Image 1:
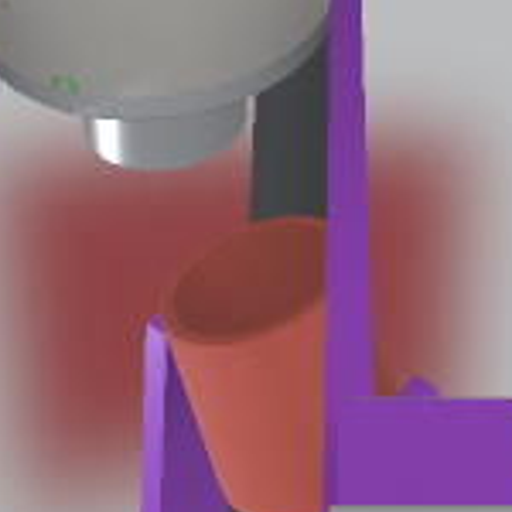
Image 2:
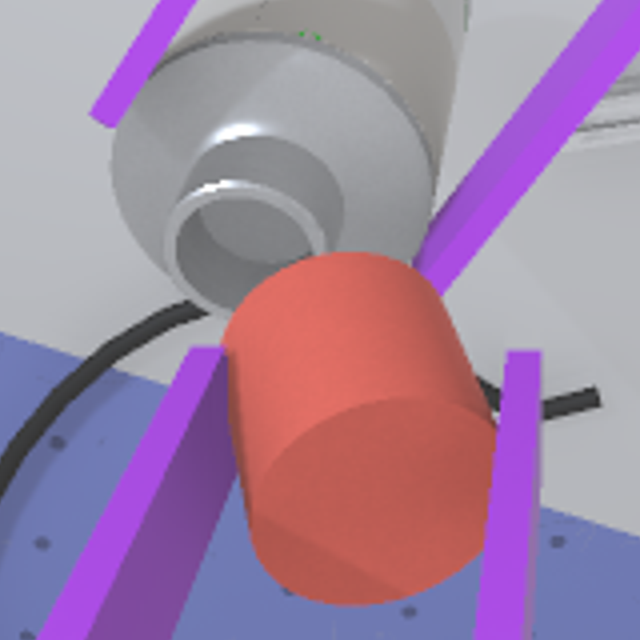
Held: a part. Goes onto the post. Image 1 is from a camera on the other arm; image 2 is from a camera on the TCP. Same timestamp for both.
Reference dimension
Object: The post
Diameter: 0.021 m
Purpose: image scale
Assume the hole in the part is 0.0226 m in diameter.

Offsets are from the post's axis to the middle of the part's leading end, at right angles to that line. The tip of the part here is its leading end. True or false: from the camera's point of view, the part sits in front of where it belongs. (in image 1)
True
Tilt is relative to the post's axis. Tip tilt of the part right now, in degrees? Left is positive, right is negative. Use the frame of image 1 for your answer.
+14°
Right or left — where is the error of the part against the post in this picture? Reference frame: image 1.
Right
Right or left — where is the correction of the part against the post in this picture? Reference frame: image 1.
Left
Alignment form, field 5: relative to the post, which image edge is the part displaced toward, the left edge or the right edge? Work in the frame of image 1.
Right edge
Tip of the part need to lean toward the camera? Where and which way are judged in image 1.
Yes
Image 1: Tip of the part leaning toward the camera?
No
